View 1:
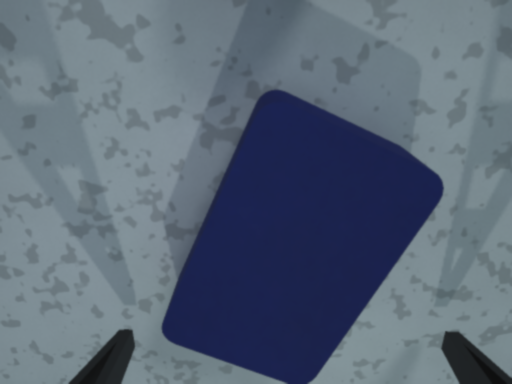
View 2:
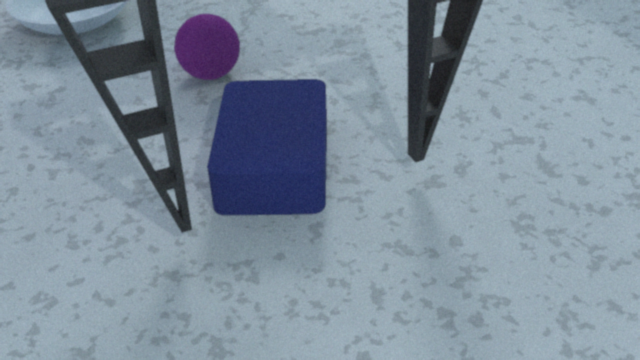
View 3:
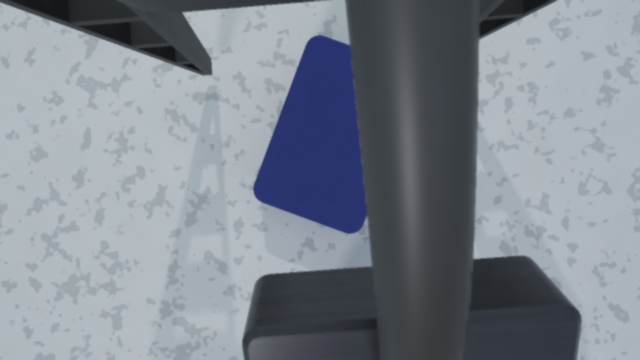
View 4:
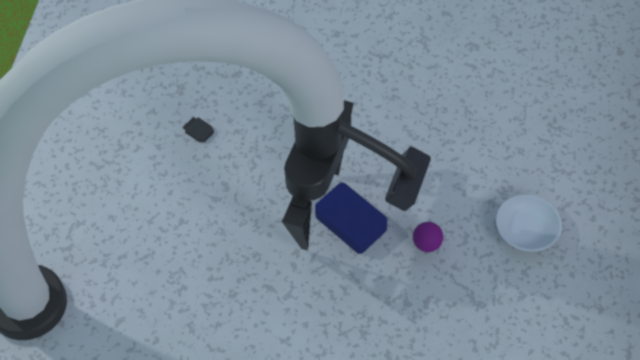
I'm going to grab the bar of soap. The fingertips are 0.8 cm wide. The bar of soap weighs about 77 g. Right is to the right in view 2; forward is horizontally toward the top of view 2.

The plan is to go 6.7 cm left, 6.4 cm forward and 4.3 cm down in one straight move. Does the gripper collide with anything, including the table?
Yes
